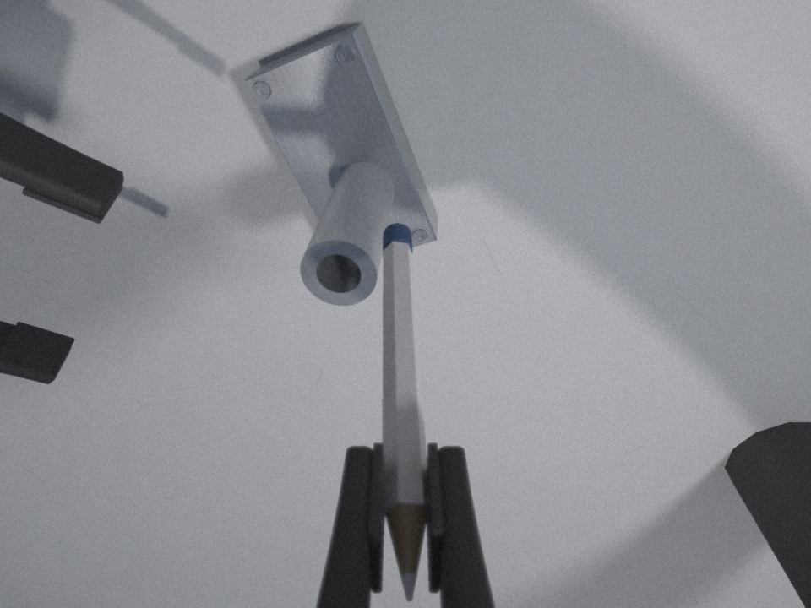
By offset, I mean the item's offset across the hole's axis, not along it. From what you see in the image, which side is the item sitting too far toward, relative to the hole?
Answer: The right
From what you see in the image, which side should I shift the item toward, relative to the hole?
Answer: The left
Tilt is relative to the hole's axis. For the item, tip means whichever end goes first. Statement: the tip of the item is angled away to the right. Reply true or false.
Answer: false
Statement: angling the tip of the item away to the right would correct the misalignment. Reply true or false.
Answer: true
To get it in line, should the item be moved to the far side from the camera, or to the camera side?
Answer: To the far side from the camera, 19.5 mm.
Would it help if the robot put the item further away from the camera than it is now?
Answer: Yes
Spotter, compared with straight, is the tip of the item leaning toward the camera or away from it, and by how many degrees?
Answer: Toward the camera, 4°
